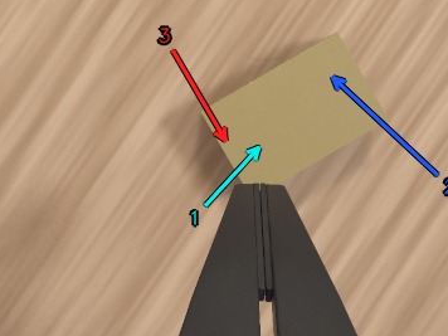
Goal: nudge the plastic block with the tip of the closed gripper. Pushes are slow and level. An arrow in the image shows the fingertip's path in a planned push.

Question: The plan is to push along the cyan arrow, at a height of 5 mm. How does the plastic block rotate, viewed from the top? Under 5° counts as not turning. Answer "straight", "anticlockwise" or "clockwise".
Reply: straight
